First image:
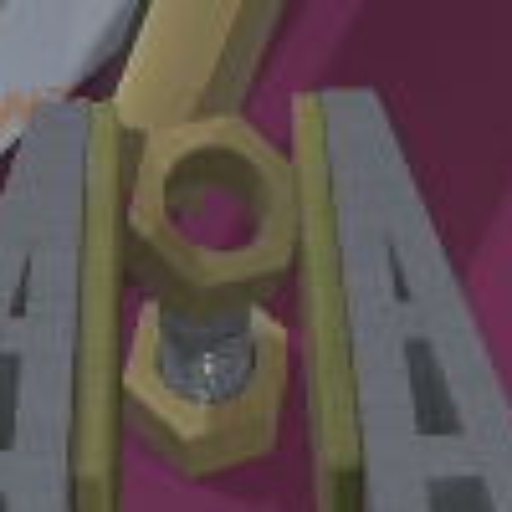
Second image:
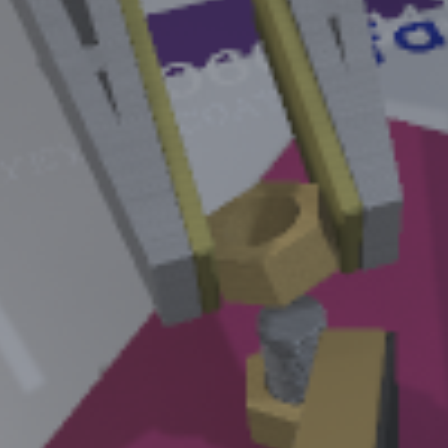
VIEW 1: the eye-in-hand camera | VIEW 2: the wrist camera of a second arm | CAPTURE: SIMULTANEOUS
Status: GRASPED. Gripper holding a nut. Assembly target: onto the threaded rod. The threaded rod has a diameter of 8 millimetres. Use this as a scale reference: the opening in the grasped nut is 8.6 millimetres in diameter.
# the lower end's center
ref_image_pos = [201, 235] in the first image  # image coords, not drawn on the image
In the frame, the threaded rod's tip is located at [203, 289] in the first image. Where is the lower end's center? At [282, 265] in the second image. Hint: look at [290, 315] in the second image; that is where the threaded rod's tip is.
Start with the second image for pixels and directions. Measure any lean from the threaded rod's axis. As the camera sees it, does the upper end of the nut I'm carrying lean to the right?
No

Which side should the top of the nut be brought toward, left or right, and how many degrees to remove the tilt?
Right, 12°

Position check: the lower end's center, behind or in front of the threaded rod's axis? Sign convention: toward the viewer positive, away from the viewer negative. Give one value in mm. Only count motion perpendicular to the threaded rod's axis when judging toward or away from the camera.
-0.1
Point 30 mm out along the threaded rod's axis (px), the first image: [195, 65]
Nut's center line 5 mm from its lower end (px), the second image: [267, 232]
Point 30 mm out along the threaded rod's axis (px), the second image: [258, 112]
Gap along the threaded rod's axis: 8.0 mm
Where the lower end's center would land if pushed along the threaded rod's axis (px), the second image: [290, 315]
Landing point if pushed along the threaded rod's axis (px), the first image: [203, 290]

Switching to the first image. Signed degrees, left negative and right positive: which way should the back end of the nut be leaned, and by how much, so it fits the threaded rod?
-11°

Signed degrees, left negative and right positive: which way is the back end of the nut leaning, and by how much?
+11°

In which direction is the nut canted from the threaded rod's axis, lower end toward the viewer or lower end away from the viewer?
Away
